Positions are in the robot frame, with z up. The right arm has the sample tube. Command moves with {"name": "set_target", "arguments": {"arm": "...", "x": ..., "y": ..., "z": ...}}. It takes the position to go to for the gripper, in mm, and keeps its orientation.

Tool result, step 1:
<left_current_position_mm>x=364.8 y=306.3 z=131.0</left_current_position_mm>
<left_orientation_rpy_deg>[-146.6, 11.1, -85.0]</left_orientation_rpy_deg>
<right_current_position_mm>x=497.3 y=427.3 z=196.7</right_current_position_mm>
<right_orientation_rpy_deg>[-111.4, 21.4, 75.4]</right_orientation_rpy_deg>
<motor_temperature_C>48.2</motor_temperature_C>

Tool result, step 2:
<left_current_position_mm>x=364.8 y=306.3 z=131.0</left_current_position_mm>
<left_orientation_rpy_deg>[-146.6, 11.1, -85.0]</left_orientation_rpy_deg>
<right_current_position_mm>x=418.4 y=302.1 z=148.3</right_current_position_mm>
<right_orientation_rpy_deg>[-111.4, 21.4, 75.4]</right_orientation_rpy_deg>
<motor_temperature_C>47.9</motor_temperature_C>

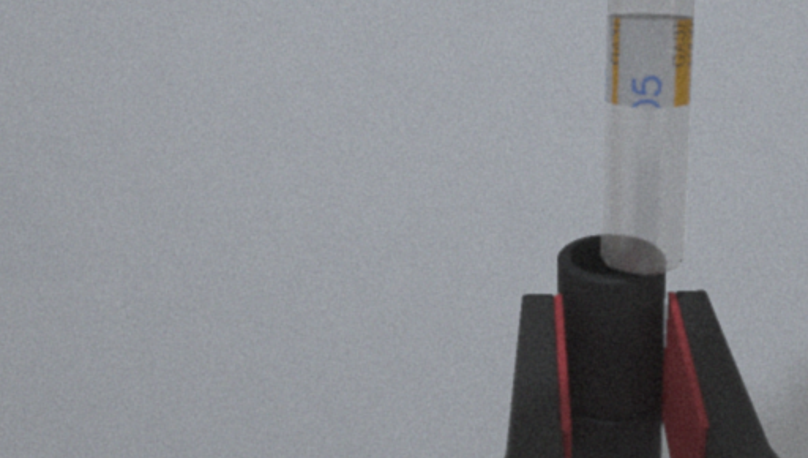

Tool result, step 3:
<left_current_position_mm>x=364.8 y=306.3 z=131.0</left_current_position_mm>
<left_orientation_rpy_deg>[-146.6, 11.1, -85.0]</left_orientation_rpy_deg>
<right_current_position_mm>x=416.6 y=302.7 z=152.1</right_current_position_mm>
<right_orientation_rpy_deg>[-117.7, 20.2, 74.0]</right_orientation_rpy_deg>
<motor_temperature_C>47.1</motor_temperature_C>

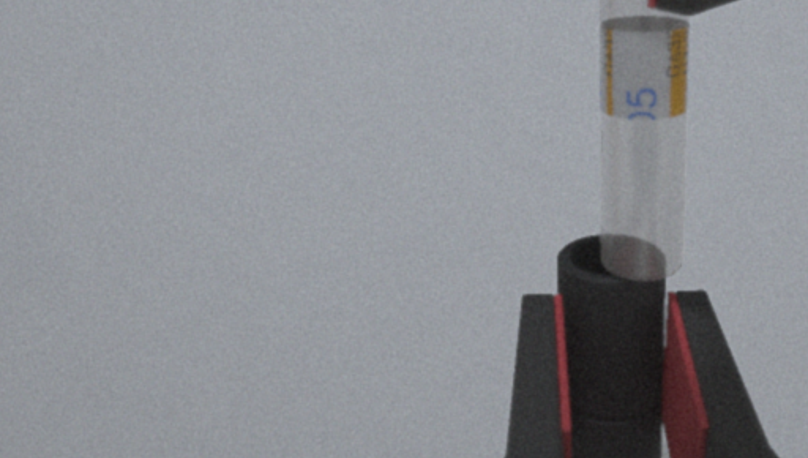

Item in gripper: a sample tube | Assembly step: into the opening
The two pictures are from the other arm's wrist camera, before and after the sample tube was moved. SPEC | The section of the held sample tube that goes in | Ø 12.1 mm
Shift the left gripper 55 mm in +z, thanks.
{"name": "set_target", "arguments": {"arm": "left", "x": 364.8, "y": 306.3, "z": 186.0}}
